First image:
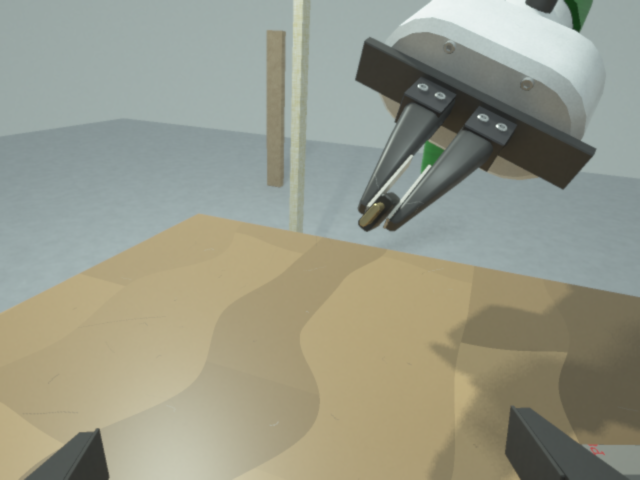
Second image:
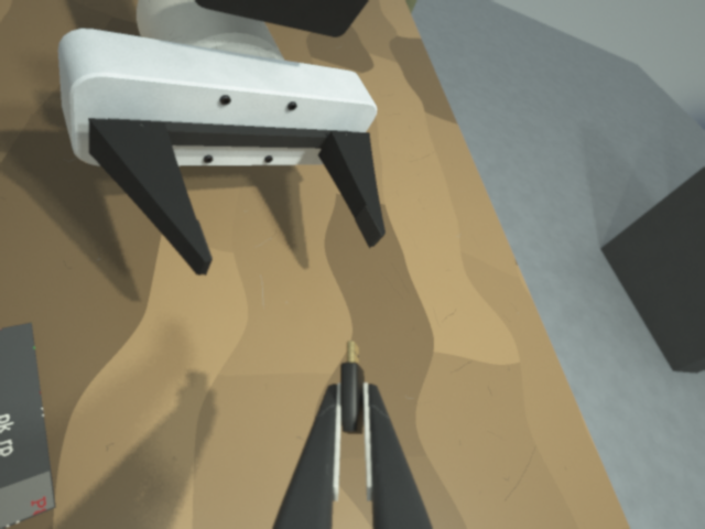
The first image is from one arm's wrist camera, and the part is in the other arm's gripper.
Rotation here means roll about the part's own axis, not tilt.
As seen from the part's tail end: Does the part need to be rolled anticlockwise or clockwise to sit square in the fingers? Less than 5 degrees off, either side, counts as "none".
clockwise

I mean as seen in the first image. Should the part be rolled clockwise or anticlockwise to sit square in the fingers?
anticlockwise
